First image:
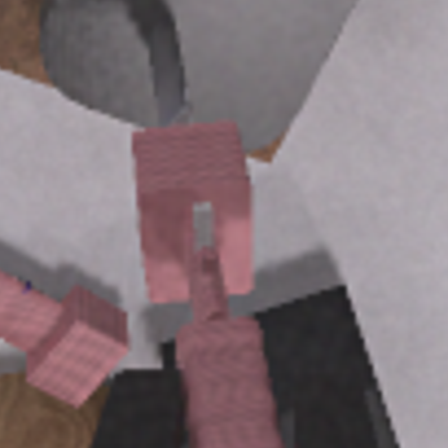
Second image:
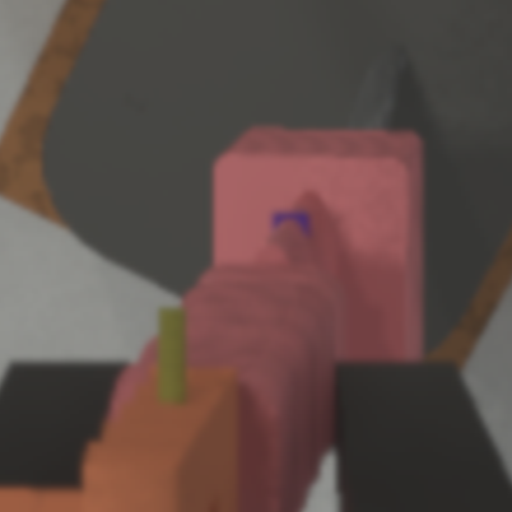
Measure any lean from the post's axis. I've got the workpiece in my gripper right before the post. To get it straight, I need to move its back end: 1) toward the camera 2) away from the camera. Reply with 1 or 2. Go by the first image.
1
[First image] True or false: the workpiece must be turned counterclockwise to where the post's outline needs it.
False
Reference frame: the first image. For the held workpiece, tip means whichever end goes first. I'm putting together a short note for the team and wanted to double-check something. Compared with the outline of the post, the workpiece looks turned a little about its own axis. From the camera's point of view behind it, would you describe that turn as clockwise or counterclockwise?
Counterclockwise
